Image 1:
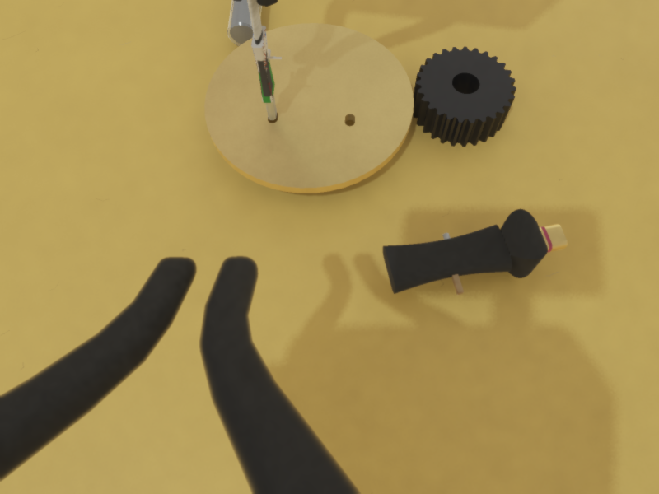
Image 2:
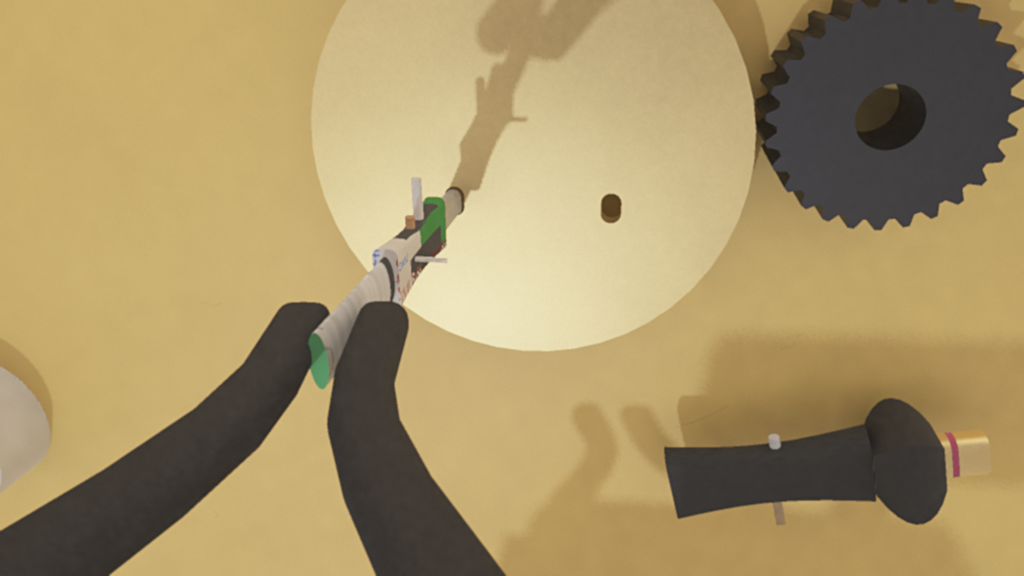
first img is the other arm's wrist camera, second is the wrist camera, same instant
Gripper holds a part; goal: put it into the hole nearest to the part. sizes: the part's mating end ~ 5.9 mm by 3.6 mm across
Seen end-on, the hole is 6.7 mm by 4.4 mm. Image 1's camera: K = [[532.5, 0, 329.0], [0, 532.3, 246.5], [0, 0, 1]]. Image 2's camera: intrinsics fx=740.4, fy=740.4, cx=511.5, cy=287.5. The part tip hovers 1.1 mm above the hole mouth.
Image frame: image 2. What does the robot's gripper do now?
It's lined up and straight, so slide it straight in.
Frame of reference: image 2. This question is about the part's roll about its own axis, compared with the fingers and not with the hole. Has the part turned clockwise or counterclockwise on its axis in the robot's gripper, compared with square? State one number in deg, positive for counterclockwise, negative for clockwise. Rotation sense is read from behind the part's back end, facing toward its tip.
0
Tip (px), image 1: (272, 115)
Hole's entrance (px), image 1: (272, 117)
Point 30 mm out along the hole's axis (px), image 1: (264, 67)
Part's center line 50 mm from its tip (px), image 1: (256, 23)
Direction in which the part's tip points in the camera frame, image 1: [0.02, 0.43, 0.90]
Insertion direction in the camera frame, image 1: [0.02, 0.43, 0.90]
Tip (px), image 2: (453, 202)
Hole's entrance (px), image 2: (454, 201)
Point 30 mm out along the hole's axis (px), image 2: (414, 249)
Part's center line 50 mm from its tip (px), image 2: (374, 295)
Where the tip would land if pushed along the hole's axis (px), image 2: (454, 200)
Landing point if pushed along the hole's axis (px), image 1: (272, 116)
